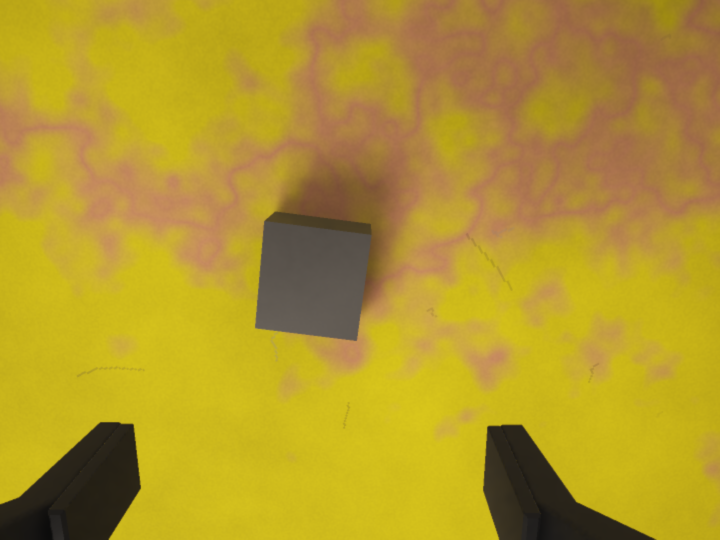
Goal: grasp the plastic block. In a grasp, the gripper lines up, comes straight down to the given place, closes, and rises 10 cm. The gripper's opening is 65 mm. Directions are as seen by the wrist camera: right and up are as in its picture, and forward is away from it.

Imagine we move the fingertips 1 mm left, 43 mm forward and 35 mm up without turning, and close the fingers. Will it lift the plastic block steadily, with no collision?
Yes.

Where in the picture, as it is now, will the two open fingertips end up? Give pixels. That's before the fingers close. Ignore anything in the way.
(202, 270) and (444, 271)

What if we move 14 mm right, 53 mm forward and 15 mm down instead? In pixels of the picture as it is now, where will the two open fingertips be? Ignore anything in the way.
(265, 444) and (492, 445)
